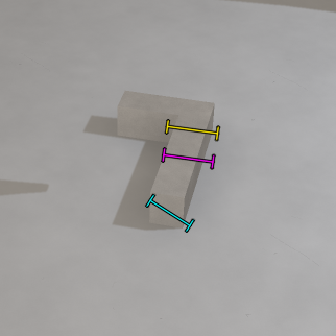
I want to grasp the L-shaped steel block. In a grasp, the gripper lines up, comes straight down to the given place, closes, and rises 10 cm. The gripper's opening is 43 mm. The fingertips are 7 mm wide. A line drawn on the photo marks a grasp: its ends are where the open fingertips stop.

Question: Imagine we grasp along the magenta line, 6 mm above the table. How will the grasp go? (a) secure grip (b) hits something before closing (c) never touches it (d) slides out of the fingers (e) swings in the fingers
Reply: a
